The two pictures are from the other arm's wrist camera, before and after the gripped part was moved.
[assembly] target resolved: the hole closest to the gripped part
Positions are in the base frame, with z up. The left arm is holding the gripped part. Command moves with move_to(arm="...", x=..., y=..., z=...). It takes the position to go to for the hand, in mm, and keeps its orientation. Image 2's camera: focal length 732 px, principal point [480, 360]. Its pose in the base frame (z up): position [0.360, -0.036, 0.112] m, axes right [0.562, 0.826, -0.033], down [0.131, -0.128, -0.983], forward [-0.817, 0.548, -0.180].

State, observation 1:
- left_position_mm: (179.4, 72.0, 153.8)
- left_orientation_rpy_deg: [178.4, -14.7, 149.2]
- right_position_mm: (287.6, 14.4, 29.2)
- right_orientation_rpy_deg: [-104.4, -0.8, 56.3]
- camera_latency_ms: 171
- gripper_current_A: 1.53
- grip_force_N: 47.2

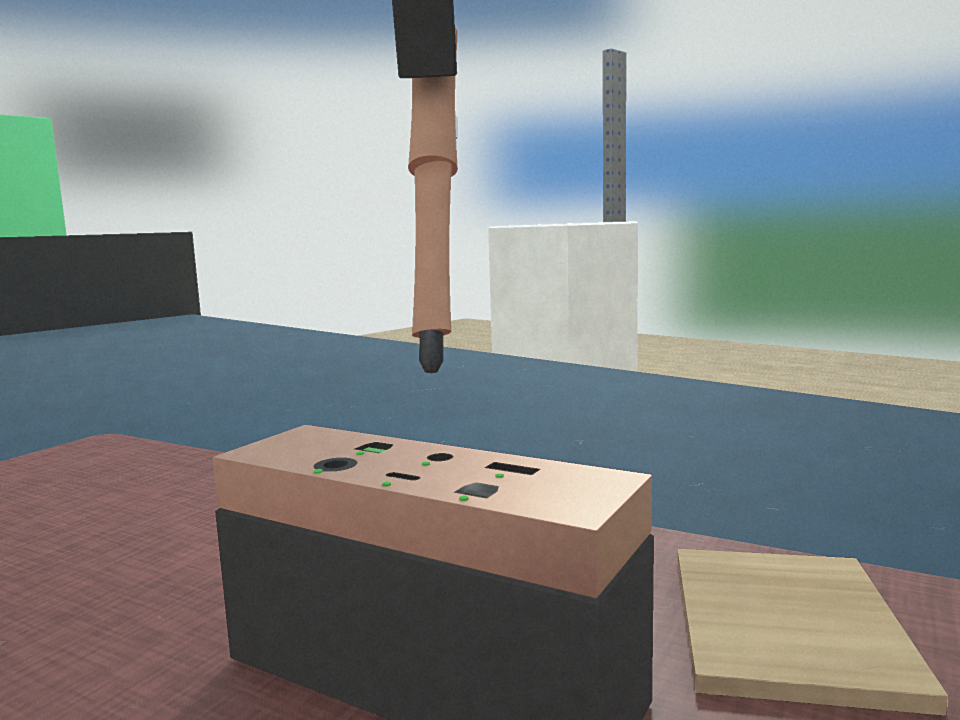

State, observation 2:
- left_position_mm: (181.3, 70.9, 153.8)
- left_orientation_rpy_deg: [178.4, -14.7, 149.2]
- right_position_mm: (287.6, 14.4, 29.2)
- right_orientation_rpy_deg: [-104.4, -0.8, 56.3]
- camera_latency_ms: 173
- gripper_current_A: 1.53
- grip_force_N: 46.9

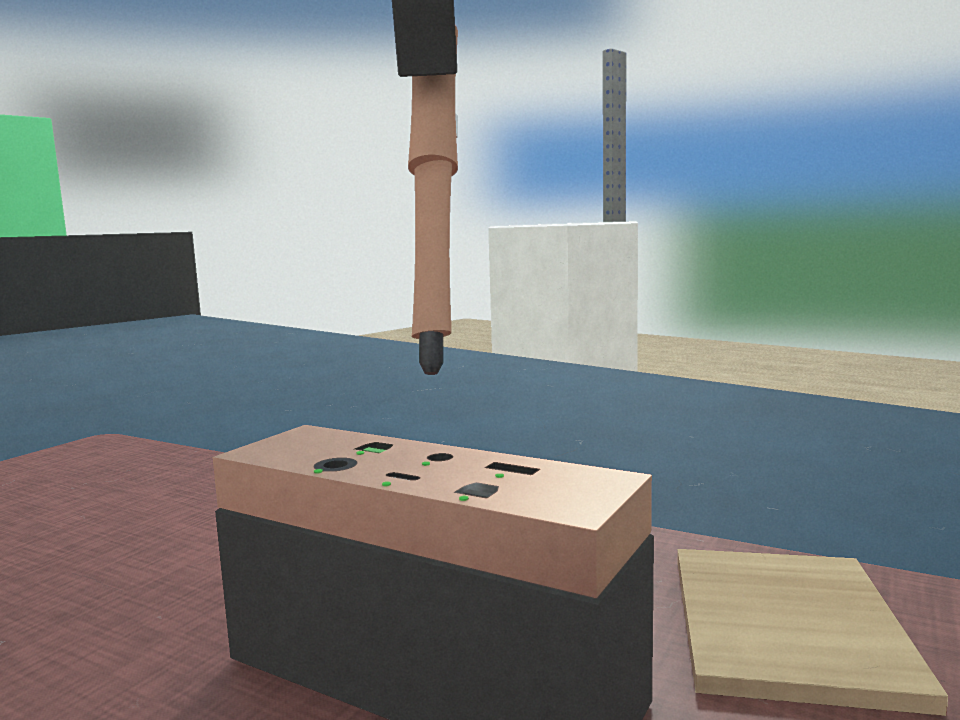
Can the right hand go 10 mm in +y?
move_to(arm="right", x=287.6, y=24.4, z=29.2)
